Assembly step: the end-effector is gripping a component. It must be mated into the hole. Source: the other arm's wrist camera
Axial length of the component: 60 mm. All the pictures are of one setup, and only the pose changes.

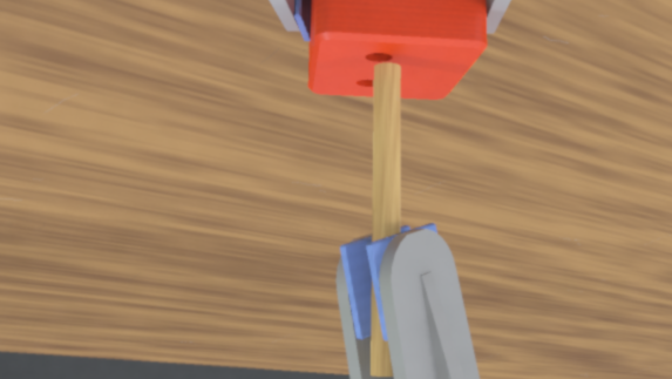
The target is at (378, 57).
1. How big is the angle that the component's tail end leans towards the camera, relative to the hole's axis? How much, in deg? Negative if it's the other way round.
0

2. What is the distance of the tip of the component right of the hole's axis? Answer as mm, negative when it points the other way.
2

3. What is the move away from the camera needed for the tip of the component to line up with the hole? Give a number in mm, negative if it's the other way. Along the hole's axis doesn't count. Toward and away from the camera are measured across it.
0

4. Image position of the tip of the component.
(387, 67)

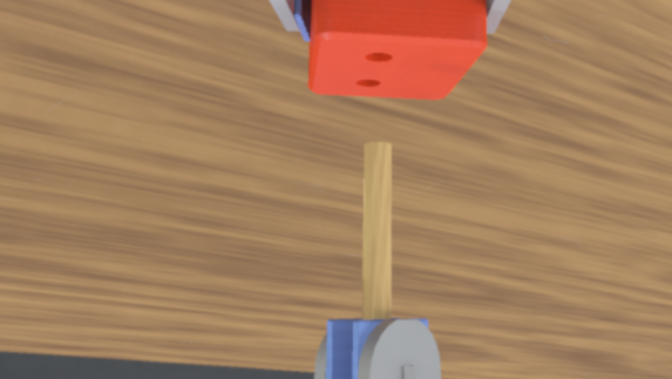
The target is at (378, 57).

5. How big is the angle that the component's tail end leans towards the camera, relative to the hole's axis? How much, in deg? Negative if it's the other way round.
0

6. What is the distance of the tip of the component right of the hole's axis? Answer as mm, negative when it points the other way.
0

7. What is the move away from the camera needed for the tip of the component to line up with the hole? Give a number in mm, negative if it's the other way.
0

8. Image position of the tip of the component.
(378, 144)

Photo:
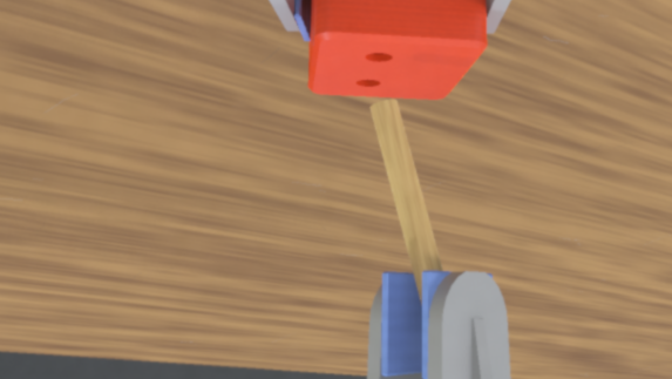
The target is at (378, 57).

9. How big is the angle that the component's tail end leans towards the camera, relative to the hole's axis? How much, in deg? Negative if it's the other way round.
1

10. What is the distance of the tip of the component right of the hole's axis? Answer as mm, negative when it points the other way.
1

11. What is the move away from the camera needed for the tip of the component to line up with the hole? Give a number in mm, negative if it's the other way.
4

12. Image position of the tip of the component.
(383, 104)

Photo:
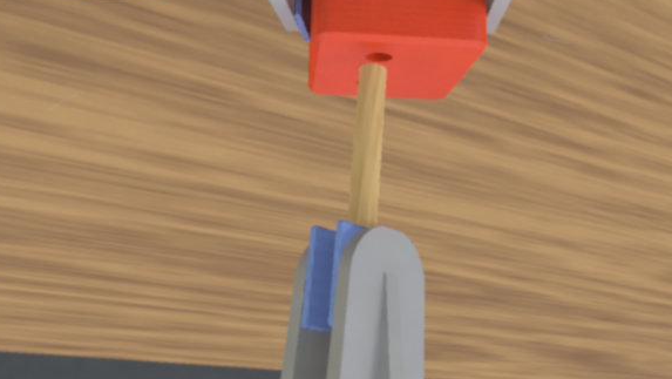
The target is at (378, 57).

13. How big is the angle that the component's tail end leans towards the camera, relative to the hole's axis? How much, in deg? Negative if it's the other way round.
9

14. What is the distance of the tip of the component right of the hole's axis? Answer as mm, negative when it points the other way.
-1

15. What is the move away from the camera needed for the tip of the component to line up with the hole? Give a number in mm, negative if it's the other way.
1

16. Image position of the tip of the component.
(373, 69)

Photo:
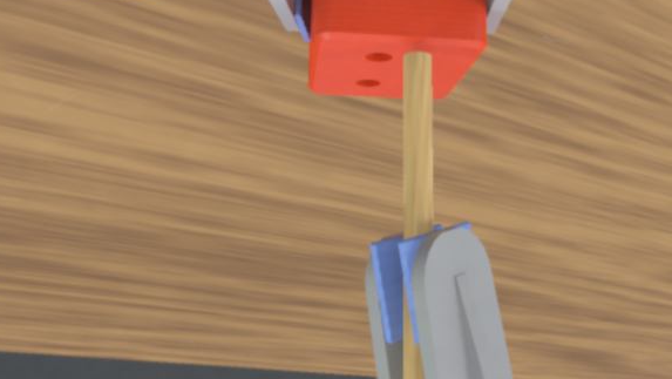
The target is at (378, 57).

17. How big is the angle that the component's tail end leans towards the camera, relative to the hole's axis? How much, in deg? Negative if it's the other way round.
0

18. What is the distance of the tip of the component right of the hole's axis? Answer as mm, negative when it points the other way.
8

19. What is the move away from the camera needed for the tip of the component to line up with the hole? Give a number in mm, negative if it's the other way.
8

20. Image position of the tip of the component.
(417, 56)

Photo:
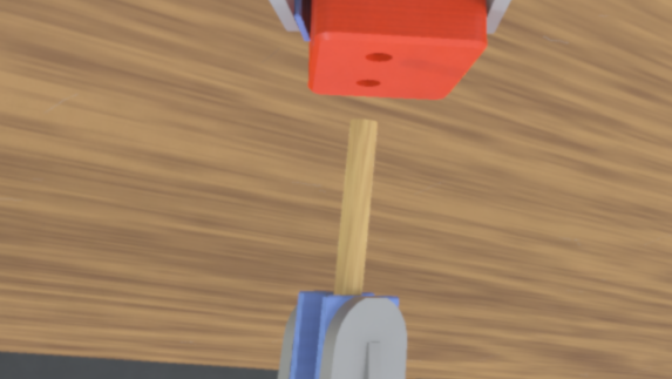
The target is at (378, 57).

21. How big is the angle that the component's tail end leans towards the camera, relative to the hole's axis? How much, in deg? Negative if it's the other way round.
-4

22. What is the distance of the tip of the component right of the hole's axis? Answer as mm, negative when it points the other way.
-3

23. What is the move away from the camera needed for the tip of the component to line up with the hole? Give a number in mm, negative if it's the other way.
1

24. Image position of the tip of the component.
(364, 121)
